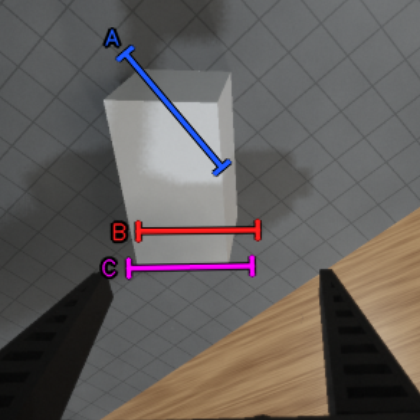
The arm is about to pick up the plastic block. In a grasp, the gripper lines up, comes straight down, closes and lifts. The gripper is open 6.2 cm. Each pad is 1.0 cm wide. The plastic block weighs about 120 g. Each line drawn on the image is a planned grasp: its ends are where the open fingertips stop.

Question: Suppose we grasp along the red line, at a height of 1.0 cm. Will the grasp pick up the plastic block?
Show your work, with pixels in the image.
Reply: Open fingertips: (138, 231) and (257, 229)
Way in: clear.
The fingers overlap it by 3.0 cm from their tips.
Width at the pads: 4.0 cm
Once gripped, the pads press on it head-on.
Weight: about 120 g
Center of mass: (184, 169), 4.0 cm horizontally from the middle of where it's gripped
The pads can hold that.
Answer: Yes.
